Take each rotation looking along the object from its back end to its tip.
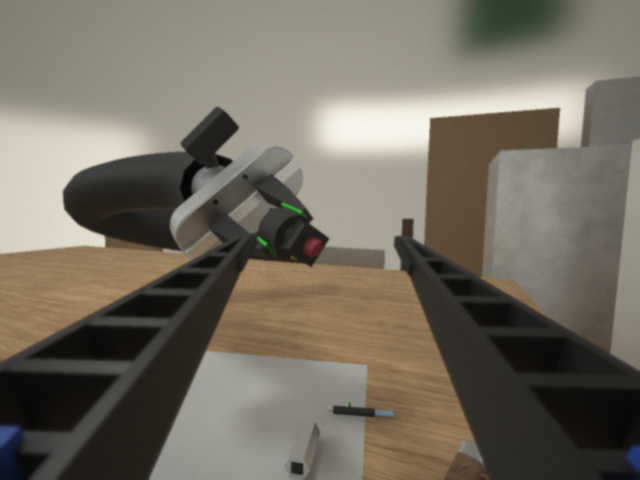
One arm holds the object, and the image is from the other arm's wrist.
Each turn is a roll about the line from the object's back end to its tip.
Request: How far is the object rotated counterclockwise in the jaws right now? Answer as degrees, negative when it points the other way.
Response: -16

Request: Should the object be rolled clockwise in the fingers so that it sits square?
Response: no
